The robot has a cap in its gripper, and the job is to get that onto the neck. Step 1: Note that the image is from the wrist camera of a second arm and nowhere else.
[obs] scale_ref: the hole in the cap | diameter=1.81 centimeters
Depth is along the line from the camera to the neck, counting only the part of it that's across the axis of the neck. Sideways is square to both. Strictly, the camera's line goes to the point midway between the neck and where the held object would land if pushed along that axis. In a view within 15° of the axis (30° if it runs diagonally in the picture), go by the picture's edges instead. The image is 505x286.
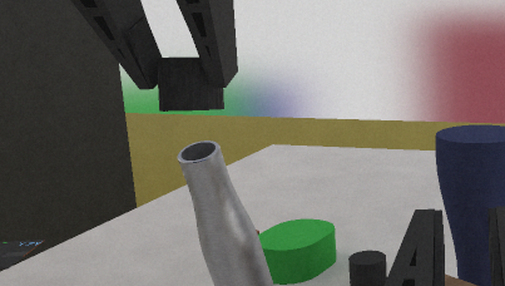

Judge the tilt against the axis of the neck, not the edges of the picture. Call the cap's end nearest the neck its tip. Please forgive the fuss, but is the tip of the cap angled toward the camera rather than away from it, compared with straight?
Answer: Yes

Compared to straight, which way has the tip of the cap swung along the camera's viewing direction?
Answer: Toward the camera

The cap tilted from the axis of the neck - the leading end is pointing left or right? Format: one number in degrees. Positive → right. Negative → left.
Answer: -15.0

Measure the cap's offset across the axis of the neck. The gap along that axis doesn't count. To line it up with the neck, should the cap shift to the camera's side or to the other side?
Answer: the other side

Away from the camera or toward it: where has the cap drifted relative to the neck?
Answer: Toward it
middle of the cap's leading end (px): (192, 110)
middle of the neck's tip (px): (198, 151)
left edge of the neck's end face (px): (177, 157)
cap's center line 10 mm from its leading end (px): (191, 84)
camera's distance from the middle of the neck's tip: 28.8 cm
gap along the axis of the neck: 19.4 mm
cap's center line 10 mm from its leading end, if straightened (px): (184, 87)
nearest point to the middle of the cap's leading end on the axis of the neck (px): (183, 109)
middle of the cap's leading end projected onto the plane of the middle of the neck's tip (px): (206, 152)
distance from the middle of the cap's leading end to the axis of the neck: 4.0 mm
